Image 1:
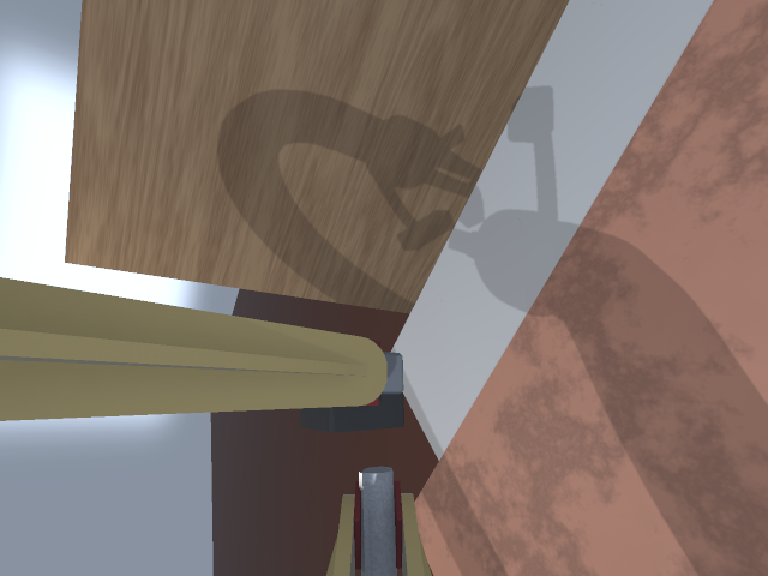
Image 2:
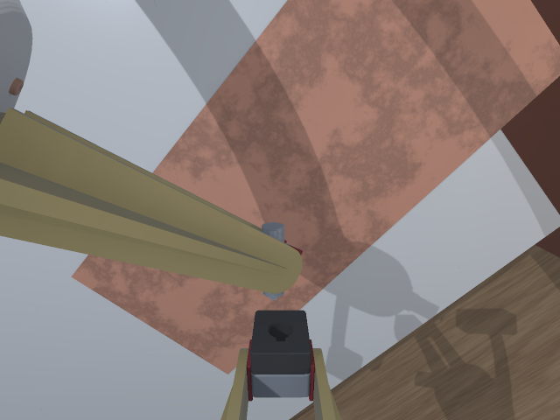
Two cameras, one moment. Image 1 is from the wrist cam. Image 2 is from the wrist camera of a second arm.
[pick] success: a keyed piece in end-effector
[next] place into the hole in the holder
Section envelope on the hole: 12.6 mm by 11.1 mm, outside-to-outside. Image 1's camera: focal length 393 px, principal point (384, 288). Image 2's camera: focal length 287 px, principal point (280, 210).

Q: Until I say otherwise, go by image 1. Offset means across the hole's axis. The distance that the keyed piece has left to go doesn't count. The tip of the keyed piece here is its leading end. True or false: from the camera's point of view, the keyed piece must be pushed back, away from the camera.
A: False
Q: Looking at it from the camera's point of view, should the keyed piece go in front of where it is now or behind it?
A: front
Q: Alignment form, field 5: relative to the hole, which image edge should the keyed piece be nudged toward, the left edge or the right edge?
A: Left edge
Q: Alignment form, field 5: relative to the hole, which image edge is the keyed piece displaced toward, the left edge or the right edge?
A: Right edge
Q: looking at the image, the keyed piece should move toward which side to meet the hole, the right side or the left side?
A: the left side
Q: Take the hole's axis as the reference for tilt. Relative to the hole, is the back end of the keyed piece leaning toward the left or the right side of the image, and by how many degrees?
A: Toward the right side, 1.7 degrees
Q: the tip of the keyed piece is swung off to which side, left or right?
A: left
